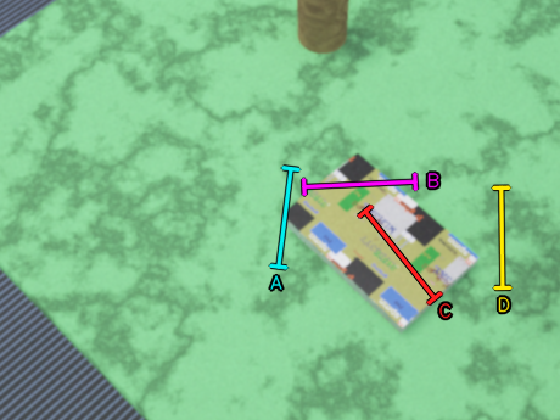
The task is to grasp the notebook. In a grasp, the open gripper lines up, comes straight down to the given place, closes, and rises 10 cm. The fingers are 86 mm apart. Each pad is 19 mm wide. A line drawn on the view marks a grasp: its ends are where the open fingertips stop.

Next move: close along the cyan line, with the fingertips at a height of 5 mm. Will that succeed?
No.
